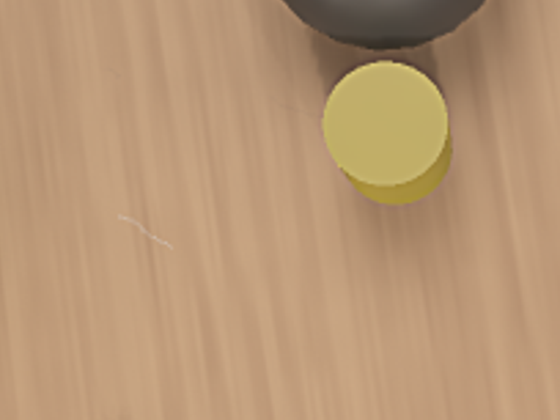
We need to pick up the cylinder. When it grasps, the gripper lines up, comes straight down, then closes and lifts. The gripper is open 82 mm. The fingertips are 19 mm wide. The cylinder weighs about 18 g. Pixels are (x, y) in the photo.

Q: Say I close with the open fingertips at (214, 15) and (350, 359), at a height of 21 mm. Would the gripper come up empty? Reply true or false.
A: true
